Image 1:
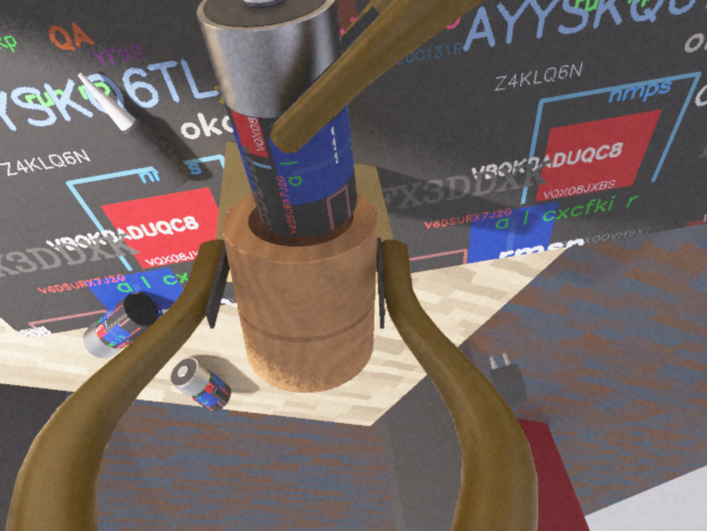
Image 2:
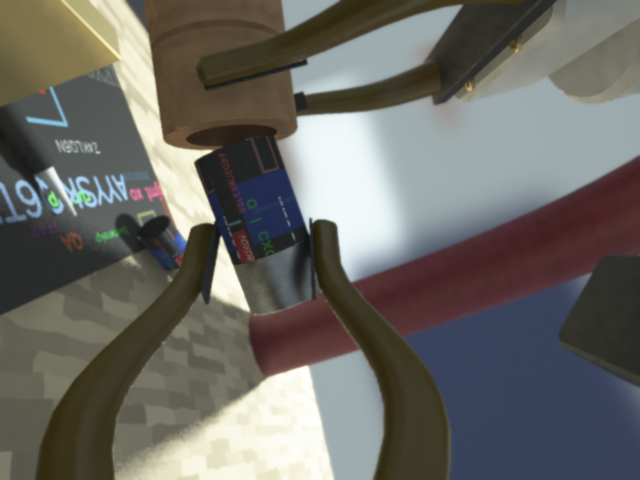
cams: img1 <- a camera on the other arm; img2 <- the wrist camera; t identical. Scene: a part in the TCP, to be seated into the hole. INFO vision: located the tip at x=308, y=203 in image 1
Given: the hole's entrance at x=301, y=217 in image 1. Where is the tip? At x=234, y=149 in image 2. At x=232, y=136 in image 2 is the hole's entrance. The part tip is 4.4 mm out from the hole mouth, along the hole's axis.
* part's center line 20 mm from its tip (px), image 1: x=294, y=137
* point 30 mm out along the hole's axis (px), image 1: x=292, y=104
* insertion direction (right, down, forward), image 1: [0.00, 0.80, 0.60]
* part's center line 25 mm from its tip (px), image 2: x=262, y=225
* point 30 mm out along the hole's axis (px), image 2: x=245, y=231
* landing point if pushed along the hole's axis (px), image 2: x=232, y=134
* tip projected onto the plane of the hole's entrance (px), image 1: x=309, y=217
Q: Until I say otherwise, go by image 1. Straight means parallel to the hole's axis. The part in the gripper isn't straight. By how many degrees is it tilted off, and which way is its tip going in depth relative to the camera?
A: 12°, tip away from the camera
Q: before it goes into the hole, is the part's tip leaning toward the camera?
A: no
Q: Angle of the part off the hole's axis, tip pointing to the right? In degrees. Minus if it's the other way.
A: 6
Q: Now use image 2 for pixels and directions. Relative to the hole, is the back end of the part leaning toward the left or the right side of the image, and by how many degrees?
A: Toward the right side, 13 degrees
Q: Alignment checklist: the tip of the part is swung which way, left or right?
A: left
